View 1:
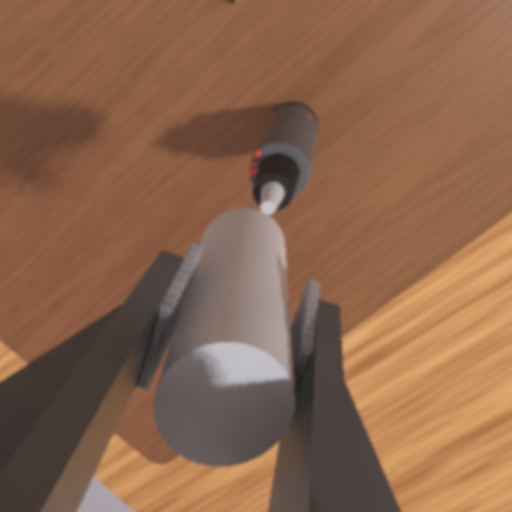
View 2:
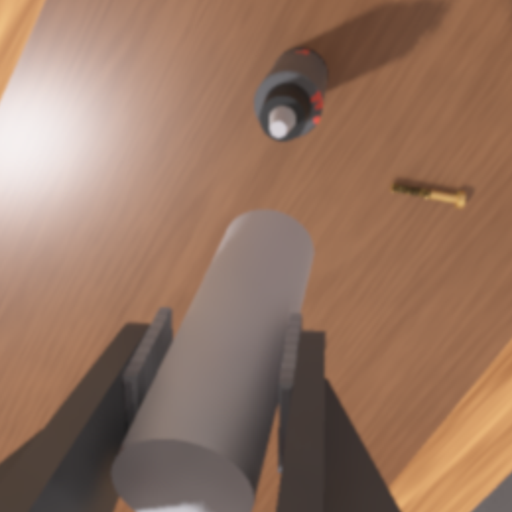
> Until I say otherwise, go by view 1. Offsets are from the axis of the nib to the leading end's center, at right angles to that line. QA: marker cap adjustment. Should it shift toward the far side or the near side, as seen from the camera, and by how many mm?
Far side, 12.2 mm
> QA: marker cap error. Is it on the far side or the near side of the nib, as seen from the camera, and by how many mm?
Near side, 12.2 mm
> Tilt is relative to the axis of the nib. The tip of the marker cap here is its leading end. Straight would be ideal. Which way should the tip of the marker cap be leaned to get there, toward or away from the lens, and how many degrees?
Toward the lens, 9°
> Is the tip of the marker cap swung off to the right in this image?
No.
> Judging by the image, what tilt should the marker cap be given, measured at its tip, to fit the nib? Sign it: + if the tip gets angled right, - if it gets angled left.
5°
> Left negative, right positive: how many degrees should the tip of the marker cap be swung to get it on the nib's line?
5°
